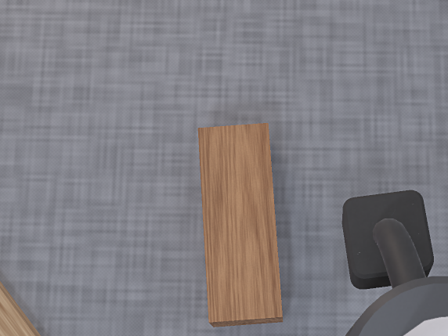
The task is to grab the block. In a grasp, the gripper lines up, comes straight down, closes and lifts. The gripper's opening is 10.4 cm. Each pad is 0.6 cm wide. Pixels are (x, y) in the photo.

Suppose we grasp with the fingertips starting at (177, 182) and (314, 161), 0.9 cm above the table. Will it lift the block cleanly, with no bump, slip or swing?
Yes.
